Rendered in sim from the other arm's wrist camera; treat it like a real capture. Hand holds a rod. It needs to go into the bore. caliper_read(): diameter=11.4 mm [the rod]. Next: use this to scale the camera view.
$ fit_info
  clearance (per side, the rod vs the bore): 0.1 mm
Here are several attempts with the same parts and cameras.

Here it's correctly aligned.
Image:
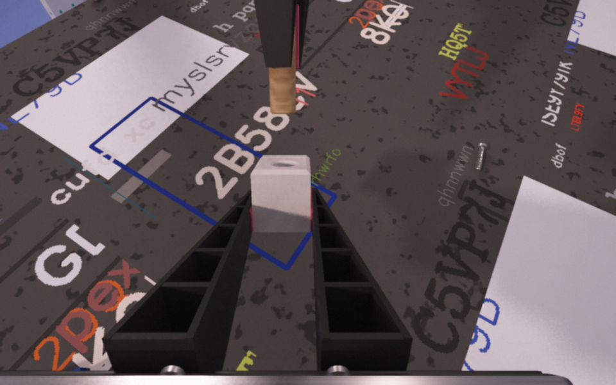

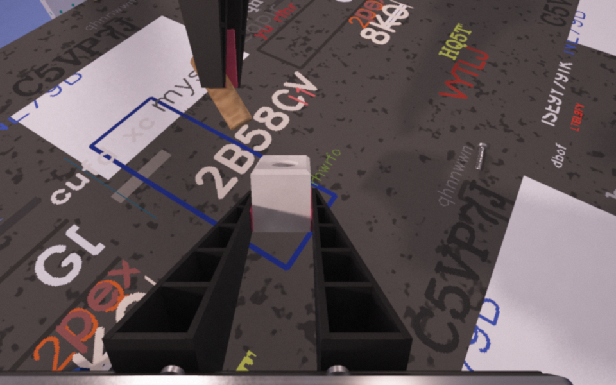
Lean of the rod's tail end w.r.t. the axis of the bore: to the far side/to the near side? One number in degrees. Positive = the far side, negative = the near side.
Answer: 13

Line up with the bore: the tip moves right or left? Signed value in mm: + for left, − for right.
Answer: -18.6

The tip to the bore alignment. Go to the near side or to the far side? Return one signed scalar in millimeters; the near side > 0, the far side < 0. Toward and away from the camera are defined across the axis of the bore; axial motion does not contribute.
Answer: 7.8

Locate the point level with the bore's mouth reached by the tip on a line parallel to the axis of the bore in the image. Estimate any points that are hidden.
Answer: (244, 161)

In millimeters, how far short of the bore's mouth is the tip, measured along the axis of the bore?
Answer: 17.1 mm

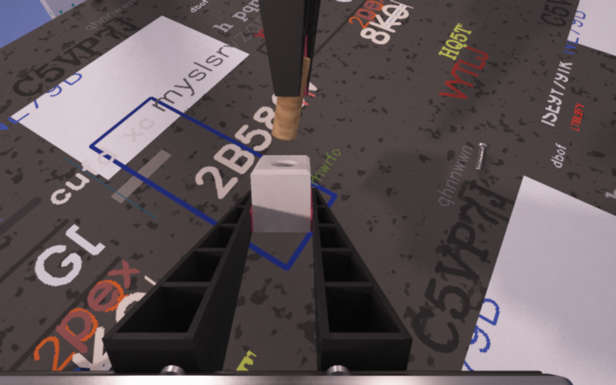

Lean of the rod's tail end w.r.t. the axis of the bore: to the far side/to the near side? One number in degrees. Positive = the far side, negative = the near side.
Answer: -5

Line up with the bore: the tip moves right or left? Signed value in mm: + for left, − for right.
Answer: 0.0

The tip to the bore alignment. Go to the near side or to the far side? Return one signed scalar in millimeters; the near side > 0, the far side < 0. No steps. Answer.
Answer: 2.2

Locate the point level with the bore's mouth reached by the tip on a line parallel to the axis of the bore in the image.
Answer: (284, 162)

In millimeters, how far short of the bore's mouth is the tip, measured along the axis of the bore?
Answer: 11.8 mm

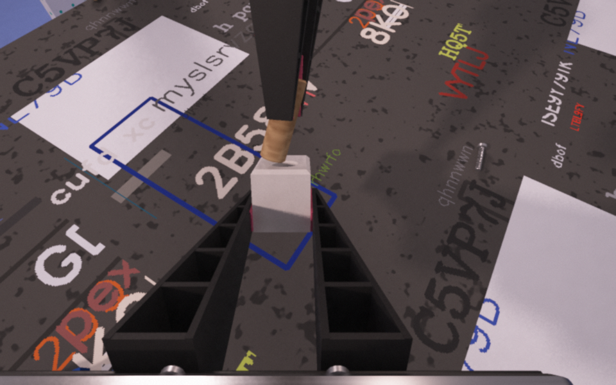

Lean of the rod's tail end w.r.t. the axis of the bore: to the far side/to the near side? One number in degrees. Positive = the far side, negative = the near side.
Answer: -4

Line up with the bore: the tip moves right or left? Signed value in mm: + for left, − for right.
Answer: -5.2

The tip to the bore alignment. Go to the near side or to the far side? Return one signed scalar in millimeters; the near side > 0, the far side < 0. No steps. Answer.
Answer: -6.2

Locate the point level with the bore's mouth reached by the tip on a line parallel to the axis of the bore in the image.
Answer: (272, 166)

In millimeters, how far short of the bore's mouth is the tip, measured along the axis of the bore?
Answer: 3.7 mm
